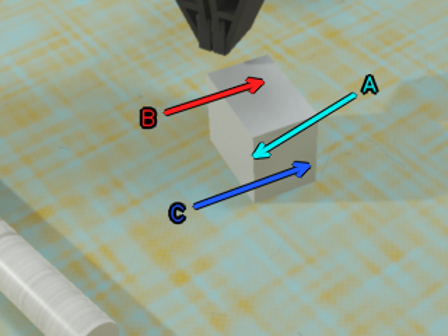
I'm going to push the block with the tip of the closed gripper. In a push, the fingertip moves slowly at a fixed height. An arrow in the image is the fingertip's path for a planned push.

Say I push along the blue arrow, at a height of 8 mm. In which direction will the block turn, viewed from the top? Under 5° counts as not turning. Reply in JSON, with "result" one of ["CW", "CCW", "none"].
{"result": "CCW"}

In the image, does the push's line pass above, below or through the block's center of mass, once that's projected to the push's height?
Below it

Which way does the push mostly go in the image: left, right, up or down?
right

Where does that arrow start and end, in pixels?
From (195, 206) to (307, 165)
